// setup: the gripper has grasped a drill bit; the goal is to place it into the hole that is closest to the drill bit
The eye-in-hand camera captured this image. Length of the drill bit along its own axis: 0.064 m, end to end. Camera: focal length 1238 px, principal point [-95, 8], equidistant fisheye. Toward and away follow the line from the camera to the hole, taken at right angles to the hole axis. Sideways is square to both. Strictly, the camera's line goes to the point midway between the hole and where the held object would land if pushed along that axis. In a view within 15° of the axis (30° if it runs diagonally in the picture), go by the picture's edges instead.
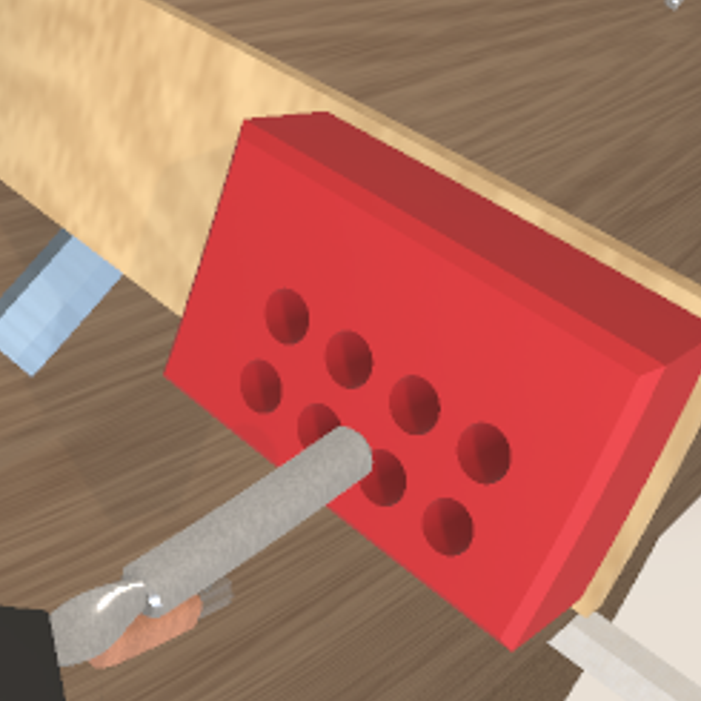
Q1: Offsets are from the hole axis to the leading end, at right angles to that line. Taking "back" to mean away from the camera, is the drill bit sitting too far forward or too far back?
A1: too far forward
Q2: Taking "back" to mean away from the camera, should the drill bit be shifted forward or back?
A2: back
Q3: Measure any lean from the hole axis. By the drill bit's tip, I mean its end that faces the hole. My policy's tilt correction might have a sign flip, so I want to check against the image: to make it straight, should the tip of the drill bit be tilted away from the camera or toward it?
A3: The tip should be tilted away from the camera.
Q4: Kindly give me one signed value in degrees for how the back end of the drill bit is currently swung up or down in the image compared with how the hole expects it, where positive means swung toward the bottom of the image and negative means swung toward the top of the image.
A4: +11°
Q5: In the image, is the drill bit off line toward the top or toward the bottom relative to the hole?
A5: Toward the bottom
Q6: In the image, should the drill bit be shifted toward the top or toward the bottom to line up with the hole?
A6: Toward the top
